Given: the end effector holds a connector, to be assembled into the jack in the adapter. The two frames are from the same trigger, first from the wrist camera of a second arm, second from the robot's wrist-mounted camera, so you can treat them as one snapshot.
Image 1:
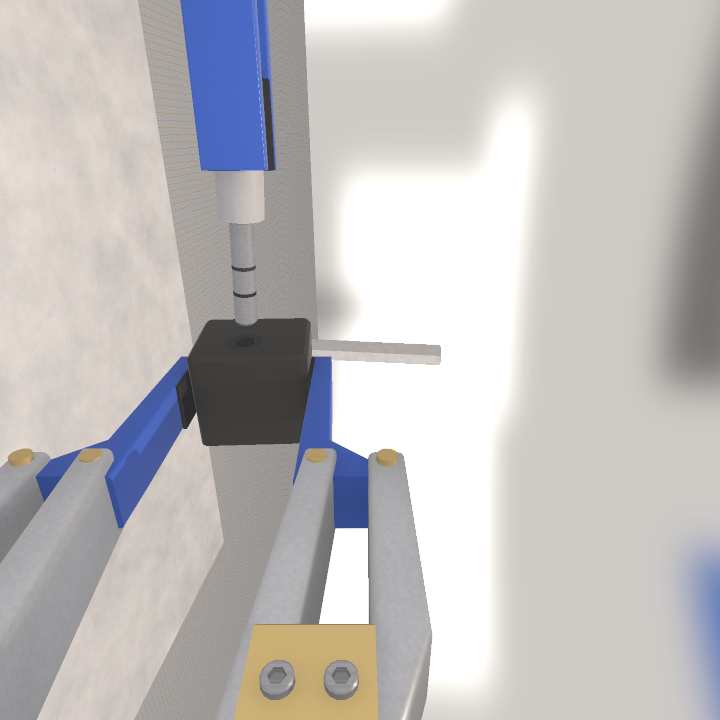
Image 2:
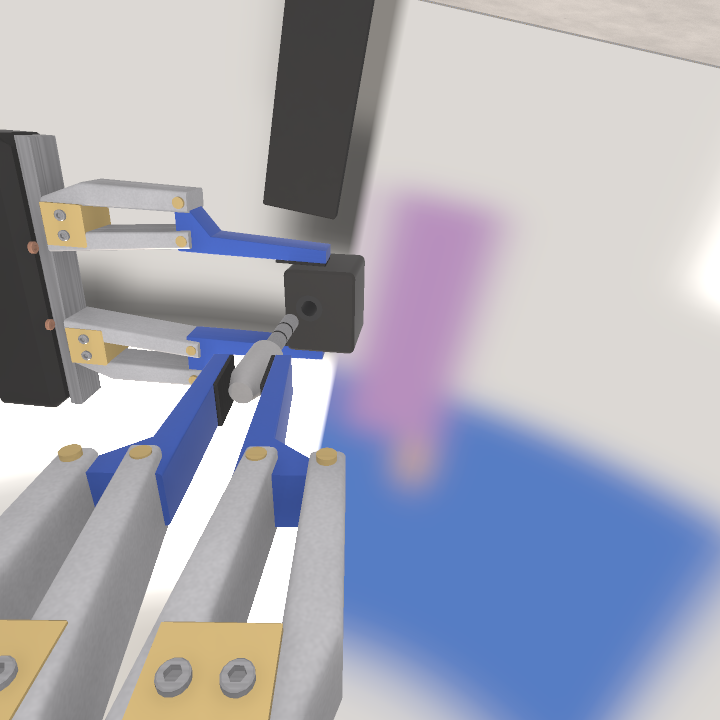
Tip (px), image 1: (246, 322)
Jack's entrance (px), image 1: (244, 342)
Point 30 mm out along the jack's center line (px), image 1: (233, 245)
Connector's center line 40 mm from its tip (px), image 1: (239, 177)
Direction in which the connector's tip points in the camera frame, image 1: [-0.07, 0.86, 0.51]
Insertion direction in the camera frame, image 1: [0.00, 0.87, 0.48]
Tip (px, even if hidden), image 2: (291, 320)
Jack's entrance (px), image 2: (309, 308)
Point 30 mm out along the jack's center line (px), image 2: (290, 335)
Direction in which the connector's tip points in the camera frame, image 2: [0.17, -0.48, 0.86]
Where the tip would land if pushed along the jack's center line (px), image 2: (297, 312)
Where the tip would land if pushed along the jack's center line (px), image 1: (249, 349)
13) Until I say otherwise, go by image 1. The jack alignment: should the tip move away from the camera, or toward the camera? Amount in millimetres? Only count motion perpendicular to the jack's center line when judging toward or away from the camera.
Away, 5.5 mm
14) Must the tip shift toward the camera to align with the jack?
No
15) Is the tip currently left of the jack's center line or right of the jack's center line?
Right
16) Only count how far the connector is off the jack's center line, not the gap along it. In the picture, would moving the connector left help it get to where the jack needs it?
Yes
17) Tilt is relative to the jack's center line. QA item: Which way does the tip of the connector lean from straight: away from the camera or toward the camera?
The tip leans 2° away from the camera.
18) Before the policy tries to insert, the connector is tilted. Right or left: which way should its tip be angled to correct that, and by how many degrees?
Right, 3 degrees
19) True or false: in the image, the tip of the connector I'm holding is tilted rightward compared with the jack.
False
